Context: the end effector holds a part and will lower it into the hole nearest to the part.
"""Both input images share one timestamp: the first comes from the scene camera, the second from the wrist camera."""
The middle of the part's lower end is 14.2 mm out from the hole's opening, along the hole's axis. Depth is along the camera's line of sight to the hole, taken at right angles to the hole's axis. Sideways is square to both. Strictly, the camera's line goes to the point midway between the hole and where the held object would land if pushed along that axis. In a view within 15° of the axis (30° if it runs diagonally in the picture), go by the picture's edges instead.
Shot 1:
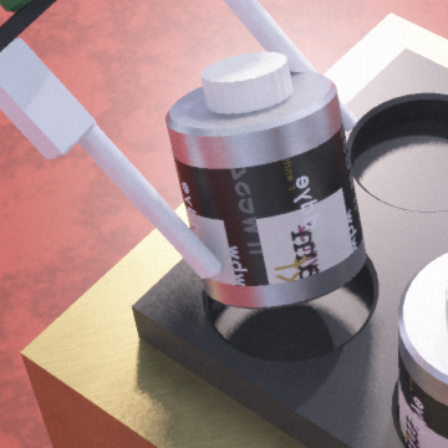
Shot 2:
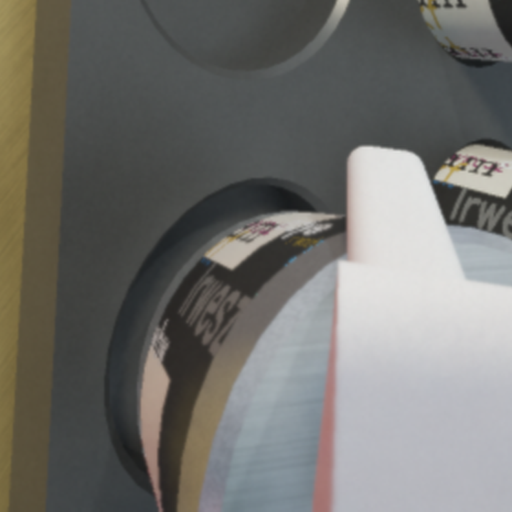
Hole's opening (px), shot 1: (290, 289)
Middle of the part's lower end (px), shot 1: (285, 271)
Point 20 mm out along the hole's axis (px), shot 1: (287, 257)
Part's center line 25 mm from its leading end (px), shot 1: (273, 212)
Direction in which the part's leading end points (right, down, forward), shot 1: [0.17, 0.90, 0.39]
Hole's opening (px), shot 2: (246, 332)
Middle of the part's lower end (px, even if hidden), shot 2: (287, 370)
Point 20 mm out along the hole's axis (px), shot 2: (302, 370)
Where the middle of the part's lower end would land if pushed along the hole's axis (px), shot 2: (248, 343)
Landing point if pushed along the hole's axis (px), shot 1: (287, 294)
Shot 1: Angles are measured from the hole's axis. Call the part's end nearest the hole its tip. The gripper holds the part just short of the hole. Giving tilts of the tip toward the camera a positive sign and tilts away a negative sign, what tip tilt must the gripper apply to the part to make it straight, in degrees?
-26°
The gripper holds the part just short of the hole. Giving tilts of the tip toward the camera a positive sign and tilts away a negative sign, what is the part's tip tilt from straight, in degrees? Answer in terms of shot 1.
+26°
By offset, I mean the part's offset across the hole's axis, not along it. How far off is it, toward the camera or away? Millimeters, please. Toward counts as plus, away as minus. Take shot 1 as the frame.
+2.4 mm
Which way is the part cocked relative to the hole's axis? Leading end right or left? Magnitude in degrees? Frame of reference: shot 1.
5° right
